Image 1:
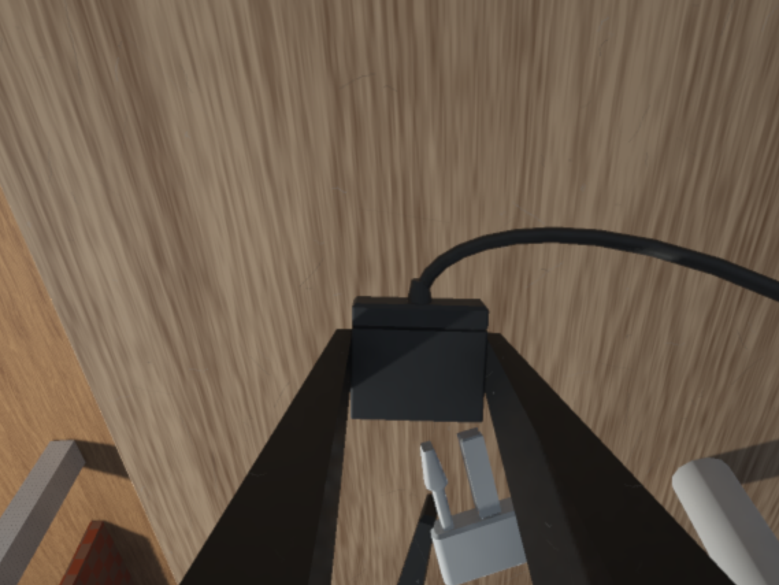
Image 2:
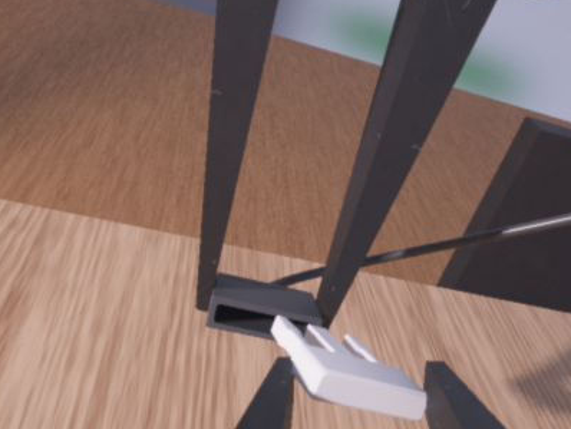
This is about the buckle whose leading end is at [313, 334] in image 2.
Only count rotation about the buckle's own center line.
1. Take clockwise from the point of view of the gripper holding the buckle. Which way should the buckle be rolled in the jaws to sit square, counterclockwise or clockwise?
counterclockwise
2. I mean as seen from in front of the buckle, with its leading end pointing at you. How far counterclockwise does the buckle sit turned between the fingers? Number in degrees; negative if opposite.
23
